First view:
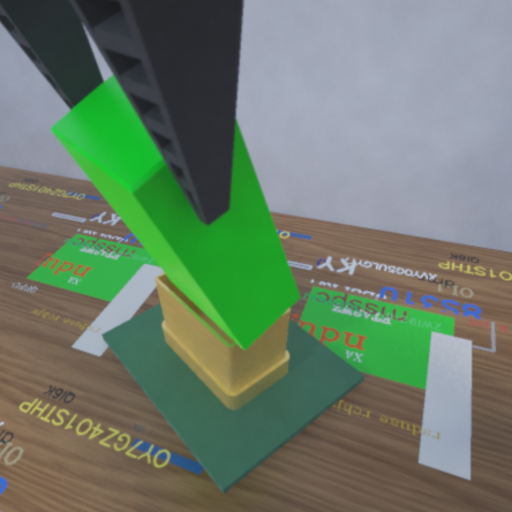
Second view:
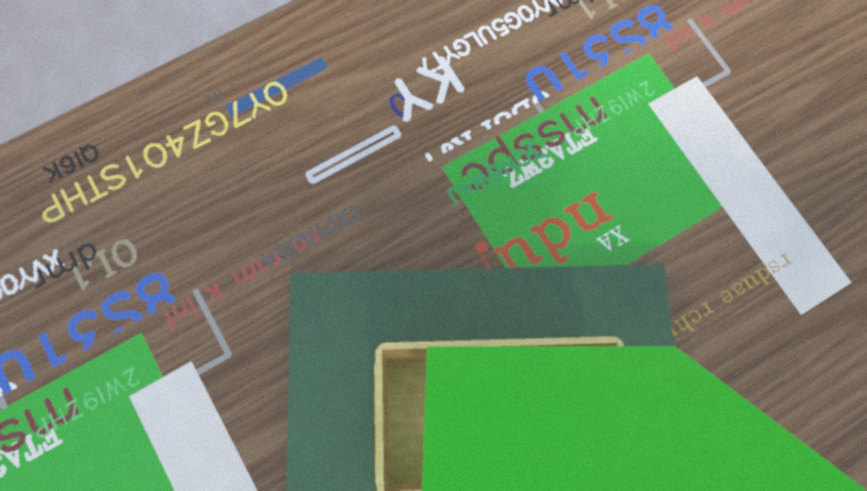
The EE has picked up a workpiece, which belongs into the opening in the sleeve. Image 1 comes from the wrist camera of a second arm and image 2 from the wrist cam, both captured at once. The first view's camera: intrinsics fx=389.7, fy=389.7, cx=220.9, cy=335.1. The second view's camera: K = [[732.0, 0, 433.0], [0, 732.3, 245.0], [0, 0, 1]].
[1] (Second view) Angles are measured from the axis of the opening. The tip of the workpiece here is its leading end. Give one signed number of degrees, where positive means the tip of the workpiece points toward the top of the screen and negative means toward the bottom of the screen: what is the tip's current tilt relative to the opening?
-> 21
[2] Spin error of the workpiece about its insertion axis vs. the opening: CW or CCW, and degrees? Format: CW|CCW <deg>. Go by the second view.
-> CW 2
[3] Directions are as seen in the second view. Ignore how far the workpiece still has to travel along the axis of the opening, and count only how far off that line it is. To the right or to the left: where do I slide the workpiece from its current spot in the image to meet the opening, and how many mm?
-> To the left, 9 mm
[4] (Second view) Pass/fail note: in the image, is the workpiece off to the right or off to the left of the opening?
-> Off to the right
